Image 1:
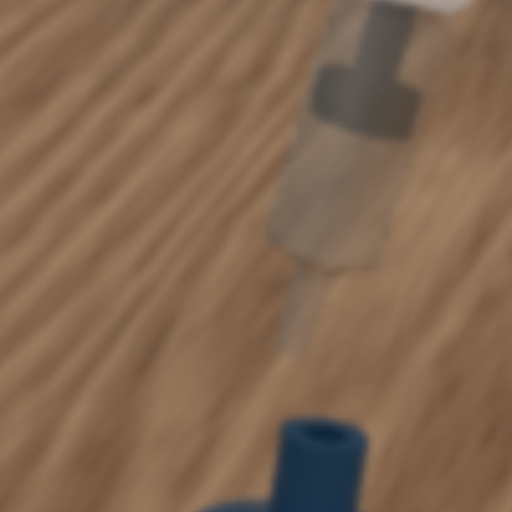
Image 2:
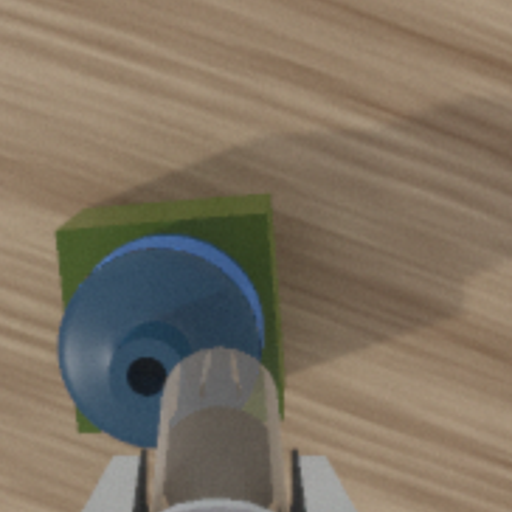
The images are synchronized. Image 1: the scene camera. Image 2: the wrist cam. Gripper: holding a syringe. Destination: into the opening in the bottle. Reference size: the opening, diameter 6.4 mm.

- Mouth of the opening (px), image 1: (325, 433)
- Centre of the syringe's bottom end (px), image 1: (290, 351)
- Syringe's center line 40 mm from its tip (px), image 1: (372, 78)
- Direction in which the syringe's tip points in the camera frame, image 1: [-0.26, 0.91, 0.33]
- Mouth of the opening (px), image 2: (146, 376)
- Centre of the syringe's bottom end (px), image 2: (220, 361)
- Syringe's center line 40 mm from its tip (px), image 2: (219, 481)
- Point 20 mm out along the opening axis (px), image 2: (131, 410)
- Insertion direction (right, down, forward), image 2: [0.06, -0.28, 0.96]
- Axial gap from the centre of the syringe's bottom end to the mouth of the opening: 7.2 mm
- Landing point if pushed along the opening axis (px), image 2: (222, 350)
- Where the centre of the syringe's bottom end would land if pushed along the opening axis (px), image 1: (282, 399)
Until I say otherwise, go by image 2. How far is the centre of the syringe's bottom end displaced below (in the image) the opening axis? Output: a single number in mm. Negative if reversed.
-4.4
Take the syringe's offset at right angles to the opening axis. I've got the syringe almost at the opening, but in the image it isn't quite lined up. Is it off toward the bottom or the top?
top
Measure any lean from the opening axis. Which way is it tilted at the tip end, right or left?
left
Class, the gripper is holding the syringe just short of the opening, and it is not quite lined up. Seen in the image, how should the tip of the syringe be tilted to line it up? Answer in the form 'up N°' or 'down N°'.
down 8°
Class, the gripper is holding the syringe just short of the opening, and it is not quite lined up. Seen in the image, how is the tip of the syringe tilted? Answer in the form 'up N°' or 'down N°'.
up 8°
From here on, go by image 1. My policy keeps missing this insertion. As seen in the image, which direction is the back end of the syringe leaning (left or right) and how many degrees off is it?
Right, 8 degrees
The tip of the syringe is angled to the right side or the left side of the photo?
It is angled to the left side.
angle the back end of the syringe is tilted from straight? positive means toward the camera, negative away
-5°
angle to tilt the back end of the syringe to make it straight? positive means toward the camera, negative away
+5°
